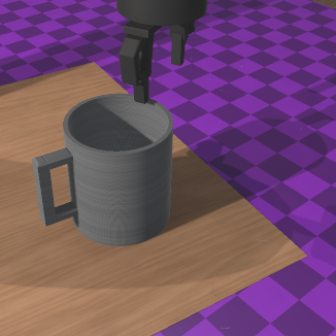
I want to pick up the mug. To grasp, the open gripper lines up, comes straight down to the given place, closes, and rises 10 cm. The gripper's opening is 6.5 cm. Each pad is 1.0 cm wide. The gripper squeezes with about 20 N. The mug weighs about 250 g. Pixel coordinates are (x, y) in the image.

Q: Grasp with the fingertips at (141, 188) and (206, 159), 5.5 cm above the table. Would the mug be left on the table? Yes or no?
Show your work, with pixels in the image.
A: Way in: a finger hits the mug at (143, 150).
Answer: Yes
